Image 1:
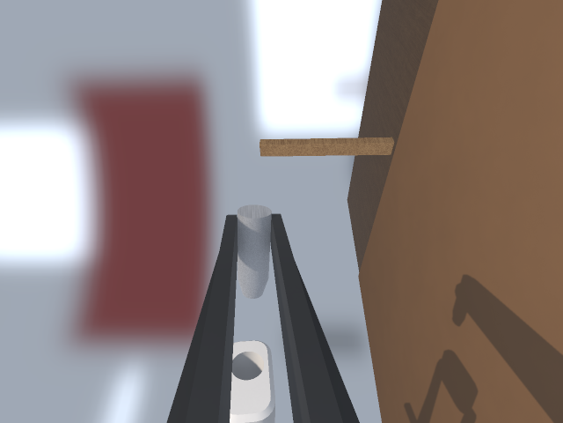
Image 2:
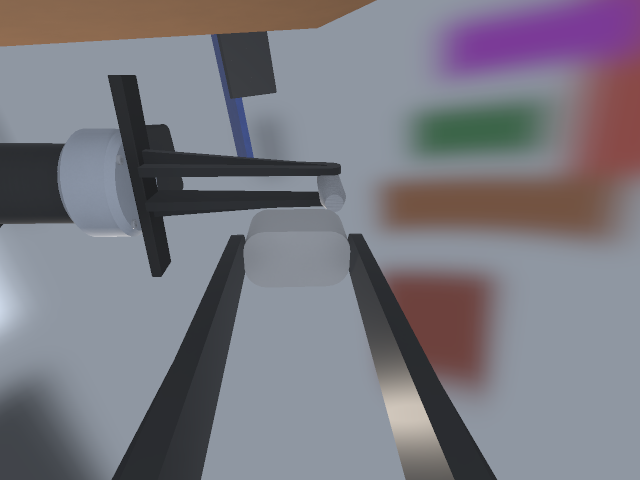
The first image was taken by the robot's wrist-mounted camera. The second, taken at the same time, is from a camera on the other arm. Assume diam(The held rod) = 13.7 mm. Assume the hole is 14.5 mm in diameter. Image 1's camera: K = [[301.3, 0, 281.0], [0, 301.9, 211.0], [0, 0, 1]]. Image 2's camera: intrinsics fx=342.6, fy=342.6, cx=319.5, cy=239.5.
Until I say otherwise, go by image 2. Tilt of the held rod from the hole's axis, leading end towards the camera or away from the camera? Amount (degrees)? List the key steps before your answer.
Leading end at (334, 203)
30 mm back along its center line: (329, 184)
If it were straight, that would be at (328, 186)
The difference has a component of 1.6 px towards the camera
At about 1.67 px/mm, that's 1.6 / 1.67 = 1.0 mm
Its rear end leans asin(1.0 / 30) = 2° that way, so its leading end points away from the camera
So: 2° away
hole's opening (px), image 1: (247, 365)
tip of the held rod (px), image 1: (252, 291)
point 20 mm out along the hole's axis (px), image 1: (246, 330)
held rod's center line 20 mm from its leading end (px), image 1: (253, 253)
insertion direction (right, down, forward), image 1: [-0.02, 0.91, 0.41]
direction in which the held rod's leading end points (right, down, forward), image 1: [-0.05, 0.92, 0.39]
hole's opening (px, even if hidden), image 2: (306, 232)
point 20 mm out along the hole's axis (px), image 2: (304, 214)
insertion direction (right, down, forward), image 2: [0.08, 0.43, -0.90]
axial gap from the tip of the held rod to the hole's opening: 27.6 mm
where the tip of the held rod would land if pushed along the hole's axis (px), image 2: (341, 225)
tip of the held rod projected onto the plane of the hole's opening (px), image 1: (253, 337)
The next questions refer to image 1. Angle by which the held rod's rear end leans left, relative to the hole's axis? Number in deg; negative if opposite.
-2
